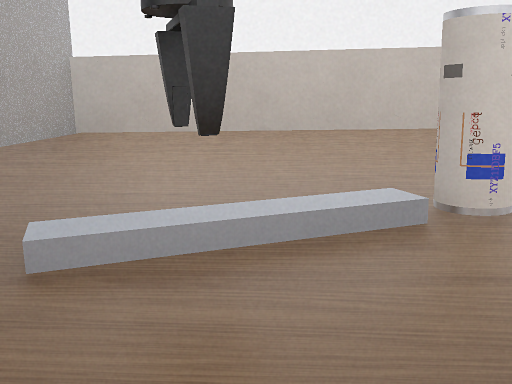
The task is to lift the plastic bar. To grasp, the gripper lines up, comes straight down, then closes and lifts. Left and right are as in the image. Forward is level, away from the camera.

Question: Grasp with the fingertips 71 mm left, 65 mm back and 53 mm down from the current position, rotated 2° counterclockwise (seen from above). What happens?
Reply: It's held firmly, and lifts cleanly.
